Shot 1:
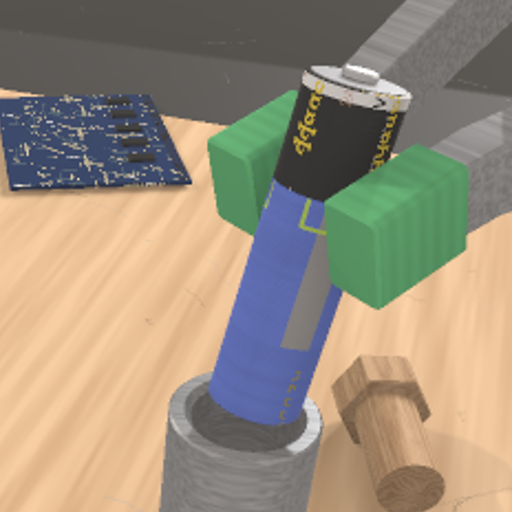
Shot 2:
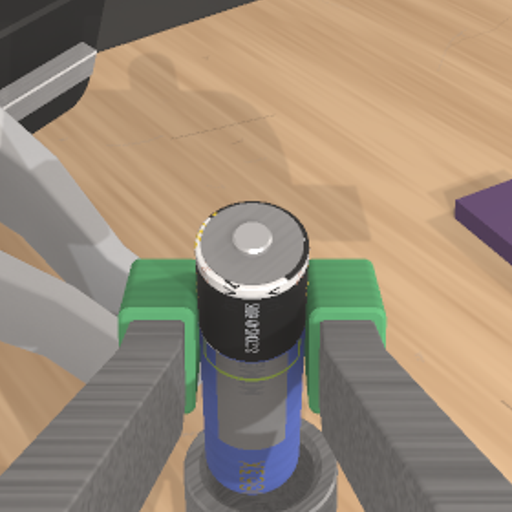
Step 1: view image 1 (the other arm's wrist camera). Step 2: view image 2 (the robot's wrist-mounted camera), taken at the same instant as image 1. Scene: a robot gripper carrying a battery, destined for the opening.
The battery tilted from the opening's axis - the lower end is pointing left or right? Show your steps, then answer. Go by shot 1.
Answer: Lower end at (253, 402)
50 mm back along its center line: (359, 79)
If it were straight, that would be at (299, 87)
The difference has a component of 59.6 px right
At about 7.9 px/mm, that's 59.6 / 7.9 = 7.5 mm
Its rear end leans asin(7.5 / 50) = 9° that way, so its lower end points left
Final answer: Left

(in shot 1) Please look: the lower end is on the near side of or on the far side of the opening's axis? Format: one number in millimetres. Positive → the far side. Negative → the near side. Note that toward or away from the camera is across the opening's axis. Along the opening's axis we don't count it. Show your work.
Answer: Shot 1: lower end at (253, 402), opening at (245, 412)
Shot 2: lower end at (252, 451), opening at (260, 464)
Let g be the gap along the axis, d the offset away from shot 1's camera, and s the offset to the right in shot 1
s ≈ 1.0 mm
In shot 1 it looks 1.8 mm out along the axis: 0.8 g + 0.6 d = 1.8
In shot 2 it looks 1.8 mm out along the axis: 0.67 g - 0.53 d - 0.51 s = 1.8
Solving: g = 2.8 mm, d = -0.8 mm
Final answer: -0.8

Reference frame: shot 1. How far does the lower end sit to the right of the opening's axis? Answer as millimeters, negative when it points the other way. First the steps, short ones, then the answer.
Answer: Lower end at (253, 402), opening at (245, 412)
Gap along the axis ≈ 2.8 mm
Pushed straight in, it lands at (251, 416)
Its miss has a component of 6.4 px right
Scale that way ≈ 6.58 px/mm
Offset = 6.4 / 6.58 = 1.0 mm
Final answer: 1.0

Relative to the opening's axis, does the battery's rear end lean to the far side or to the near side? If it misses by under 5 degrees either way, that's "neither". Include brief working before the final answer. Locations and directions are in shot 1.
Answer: If it were straight, the battery would be seen about 53° from end-on
It's seen about 64° from end-on
Its rear end leans 64 - 53 = 11° to the far side, so its lower end points to the near side
Final answer: Far side

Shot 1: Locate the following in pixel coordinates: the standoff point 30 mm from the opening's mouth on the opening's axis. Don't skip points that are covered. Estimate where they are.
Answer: (269, 242)

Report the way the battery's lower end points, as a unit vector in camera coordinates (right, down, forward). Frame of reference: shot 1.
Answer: [-0.21, 0.88, 0.43]

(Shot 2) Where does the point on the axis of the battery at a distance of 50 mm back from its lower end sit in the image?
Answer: (252, 242)

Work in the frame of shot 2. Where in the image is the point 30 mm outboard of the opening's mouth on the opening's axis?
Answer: (257, 313)

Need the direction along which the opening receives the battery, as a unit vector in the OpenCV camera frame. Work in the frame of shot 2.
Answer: [0.02, 0.88, 0.48]

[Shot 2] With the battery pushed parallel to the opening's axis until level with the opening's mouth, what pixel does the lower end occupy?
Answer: (252, 464)
